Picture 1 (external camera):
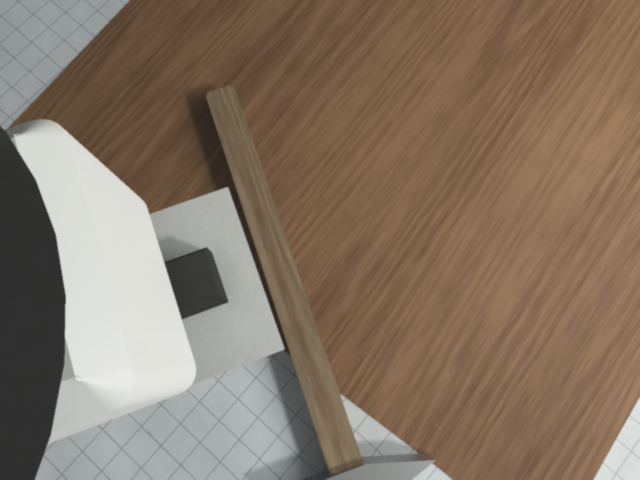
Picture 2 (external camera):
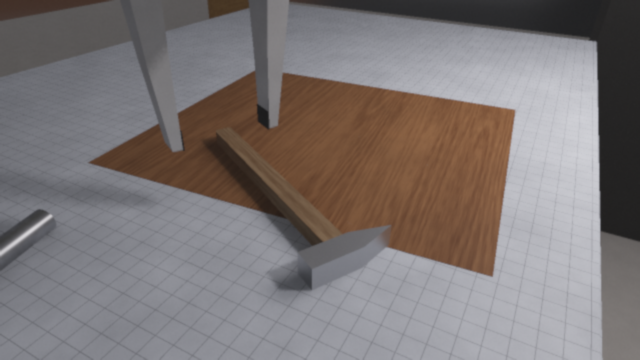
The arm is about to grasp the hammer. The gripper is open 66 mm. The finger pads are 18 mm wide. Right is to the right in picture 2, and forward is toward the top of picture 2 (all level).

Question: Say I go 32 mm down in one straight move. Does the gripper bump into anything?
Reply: No.
